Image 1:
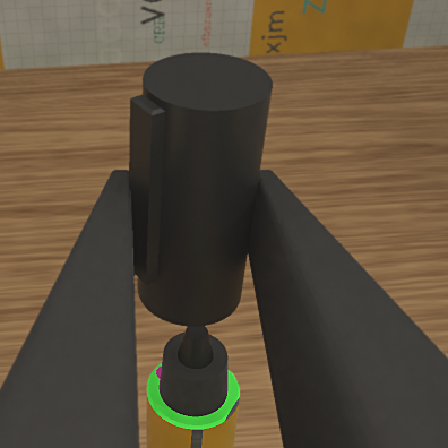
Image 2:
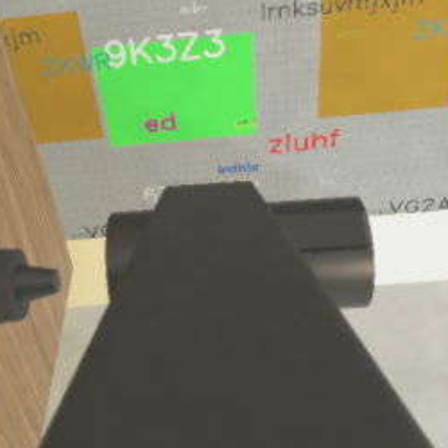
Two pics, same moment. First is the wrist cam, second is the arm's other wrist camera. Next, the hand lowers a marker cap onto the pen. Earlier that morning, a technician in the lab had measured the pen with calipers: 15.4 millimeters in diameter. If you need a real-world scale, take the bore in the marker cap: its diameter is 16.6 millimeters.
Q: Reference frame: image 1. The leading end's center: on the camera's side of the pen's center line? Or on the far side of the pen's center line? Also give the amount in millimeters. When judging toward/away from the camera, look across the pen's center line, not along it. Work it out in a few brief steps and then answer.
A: Image 1: leading end at (189, 289), pen at (196, 331)
Image 2: leading end at (114, 266), pen at (57, 281)
Let g be the gap along the axis, d the offset away from image 1's camera, and s the offset to the right in image 1
s ≈ -2.1 mm
In image 1 it looks 8.0 mm out along the axis: 0.68 g + 0.73 d + 0.01 s = 8.0
In image 2 it looks 10.6 mm out along the axis: 0.96 g + 0.22 d + 0.15 s = 10.6
Solving: g = 11.3 mm, d = 0.5 mm
So: 0.5 mm to the far side
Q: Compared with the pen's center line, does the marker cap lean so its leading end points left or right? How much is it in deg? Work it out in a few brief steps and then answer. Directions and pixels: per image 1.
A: Leading end at (189, 289)
30 mm back along its center line: (200, 162)
If it were straight, that would be at (195, 163)
The difference has a component of 4.4 px right
At about 5.82 px/mm, that's 4.4 / 5.82 = 0.8 mm
Its back end leans asin(0.8 / 30) = 2° that way, so its leading end points left
So: 2° left
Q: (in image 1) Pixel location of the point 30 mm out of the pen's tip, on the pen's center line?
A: (204, 217)
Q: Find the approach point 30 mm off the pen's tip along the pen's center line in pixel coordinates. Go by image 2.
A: (214, 269)
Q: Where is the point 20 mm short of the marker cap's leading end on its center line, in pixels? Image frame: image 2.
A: (220, 260)
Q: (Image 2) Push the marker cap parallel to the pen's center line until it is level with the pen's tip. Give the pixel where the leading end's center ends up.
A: (56, 271)
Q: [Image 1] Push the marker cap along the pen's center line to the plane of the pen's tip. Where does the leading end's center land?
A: (187, 328)
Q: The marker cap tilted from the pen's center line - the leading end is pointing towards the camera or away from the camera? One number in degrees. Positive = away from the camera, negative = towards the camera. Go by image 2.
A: -1
